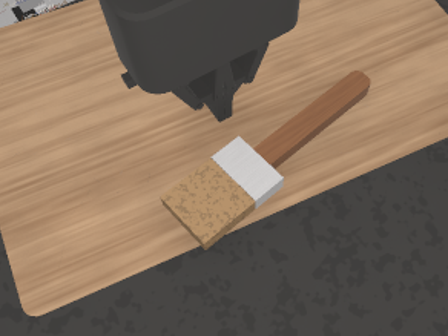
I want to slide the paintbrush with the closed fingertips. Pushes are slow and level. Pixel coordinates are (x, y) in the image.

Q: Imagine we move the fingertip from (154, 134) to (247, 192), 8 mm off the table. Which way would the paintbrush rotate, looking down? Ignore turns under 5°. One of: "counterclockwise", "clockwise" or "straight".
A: counterclockwise
